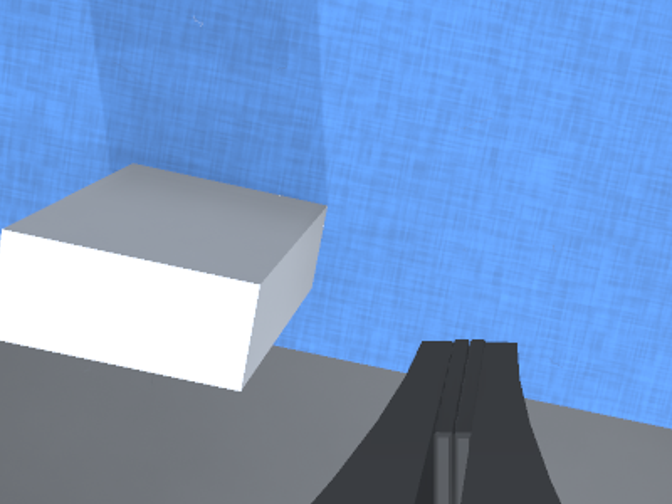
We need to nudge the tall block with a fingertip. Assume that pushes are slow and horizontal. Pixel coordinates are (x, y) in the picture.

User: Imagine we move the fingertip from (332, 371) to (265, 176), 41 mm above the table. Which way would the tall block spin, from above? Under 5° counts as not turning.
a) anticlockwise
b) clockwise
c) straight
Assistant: a

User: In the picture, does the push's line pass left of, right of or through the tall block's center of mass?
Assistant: Right of it

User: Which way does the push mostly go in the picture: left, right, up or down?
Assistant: up
